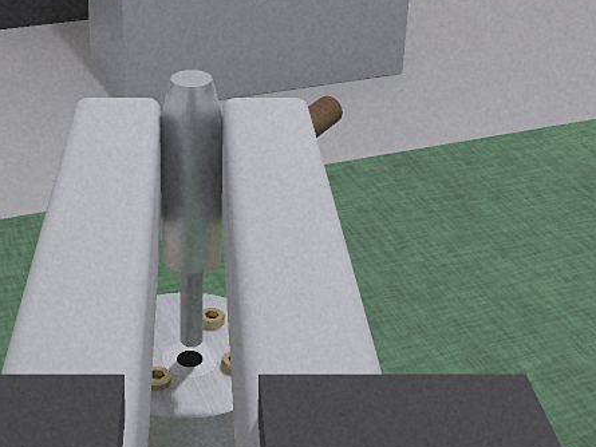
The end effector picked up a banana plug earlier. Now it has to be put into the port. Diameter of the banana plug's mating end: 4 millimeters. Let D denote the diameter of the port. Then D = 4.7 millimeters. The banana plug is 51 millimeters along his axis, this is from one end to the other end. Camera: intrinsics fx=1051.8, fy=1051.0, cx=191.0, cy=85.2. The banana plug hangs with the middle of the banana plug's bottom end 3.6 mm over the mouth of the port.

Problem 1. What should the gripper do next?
It's lined up and straight, so slide it straight in.
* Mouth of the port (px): x=189, y=359
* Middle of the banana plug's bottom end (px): x=191, y=342
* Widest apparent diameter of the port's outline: 26 px
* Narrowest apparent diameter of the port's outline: 17 px
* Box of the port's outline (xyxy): [176, 350, 203, 367]
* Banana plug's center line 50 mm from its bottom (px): x=191, y=84
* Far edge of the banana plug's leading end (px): x=191, y=337
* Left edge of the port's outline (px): x=176, y=359
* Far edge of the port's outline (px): x=189, y=350
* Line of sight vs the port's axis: 51°
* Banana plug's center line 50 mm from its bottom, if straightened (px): x=191, y=84
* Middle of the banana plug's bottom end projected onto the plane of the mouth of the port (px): x=191, y=358
